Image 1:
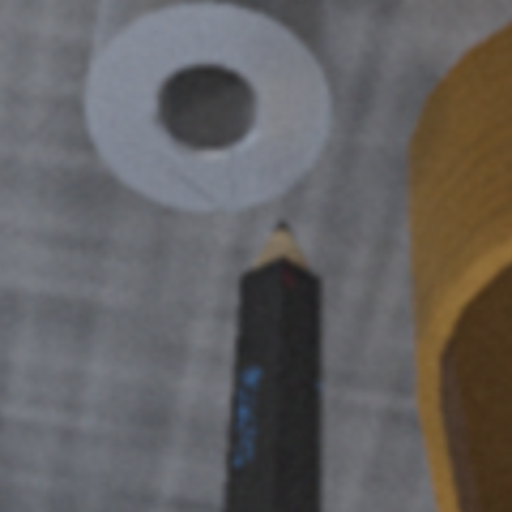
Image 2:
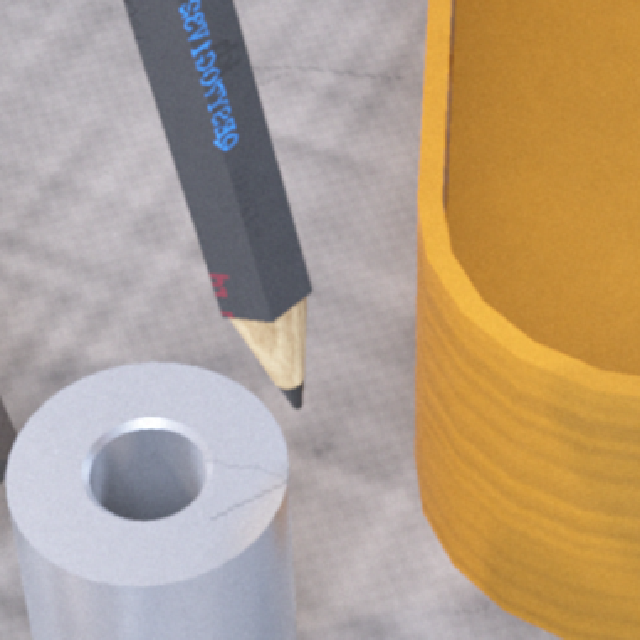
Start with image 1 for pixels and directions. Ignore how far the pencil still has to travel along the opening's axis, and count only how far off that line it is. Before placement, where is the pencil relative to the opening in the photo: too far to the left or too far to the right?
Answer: It's too far to the right.
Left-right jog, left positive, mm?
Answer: 8 mm
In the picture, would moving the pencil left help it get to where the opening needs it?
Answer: Yes
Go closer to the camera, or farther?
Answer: Closer.
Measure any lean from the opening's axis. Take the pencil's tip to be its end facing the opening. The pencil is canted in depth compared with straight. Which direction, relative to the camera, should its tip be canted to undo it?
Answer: Toward the camera
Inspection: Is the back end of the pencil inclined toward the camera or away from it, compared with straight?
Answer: The back end is inclined 10.1° toward the camera.
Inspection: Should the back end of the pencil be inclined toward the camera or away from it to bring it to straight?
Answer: The back end should be inclined 10.1° away from the camera.
